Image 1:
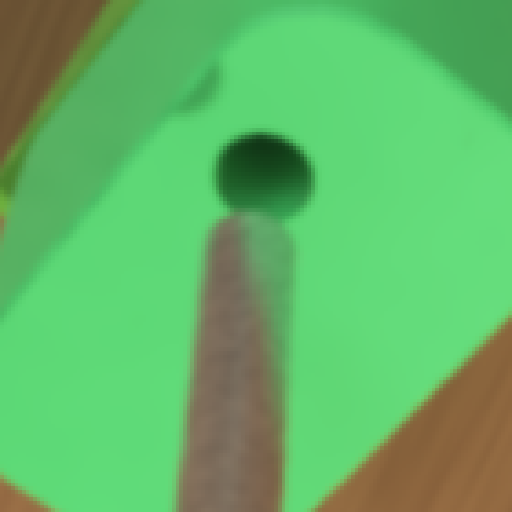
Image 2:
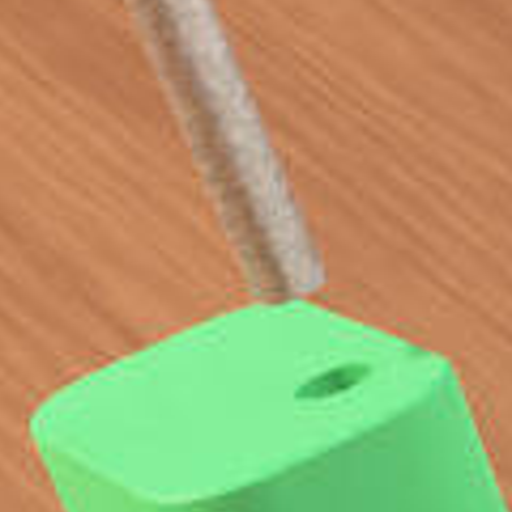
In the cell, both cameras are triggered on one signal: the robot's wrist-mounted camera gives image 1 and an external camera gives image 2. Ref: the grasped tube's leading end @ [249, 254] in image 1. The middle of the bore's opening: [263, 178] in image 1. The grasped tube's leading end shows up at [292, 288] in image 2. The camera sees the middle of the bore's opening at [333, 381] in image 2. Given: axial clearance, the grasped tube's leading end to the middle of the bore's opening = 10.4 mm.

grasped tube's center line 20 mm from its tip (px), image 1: [237, 399]
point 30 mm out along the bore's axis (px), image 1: [224, 389]
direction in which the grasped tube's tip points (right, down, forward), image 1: [0.00, -0.71, 0.71]
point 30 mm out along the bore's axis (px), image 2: [226, 107]
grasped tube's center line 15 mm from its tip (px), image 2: [234, 154]
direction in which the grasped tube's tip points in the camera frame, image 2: [0.32, 0.82, 0.48]
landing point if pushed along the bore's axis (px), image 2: [328, 381]
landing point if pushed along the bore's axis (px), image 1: [262, 186]
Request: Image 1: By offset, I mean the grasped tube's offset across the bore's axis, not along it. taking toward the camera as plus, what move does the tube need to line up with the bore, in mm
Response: +1 mm
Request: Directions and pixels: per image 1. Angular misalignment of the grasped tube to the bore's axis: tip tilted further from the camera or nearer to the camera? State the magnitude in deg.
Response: 1° further
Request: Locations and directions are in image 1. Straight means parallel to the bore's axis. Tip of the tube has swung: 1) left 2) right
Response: 1
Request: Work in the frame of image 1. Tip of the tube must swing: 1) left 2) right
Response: 2
